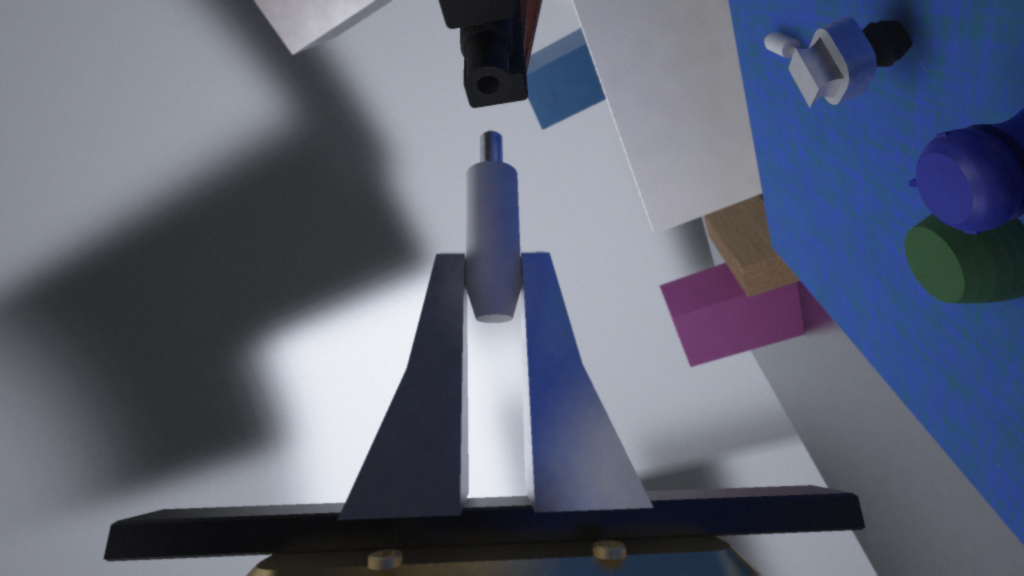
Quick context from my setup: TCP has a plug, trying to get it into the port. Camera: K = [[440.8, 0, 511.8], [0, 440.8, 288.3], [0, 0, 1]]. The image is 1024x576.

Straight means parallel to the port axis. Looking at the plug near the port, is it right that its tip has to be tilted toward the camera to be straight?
No
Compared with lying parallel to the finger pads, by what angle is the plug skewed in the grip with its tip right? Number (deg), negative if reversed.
0.0
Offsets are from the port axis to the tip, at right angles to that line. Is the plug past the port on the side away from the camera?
No
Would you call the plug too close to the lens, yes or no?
Yes
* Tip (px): [491, 135]
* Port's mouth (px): [488, 84]
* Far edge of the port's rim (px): [489, 93]
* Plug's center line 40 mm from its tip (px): [493, 293]
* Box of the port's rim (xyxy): [476, 75, 500, 93]
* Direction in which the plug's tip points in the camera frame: [-0.03, -0.95, 0.30]
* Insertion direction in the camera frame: [-0.05, -0.94, 0.33]
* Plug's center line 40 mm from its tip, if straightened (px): [498, 291]
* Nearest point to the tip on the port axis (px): [491, 138]
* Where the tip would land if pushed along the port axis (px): [488, 81]
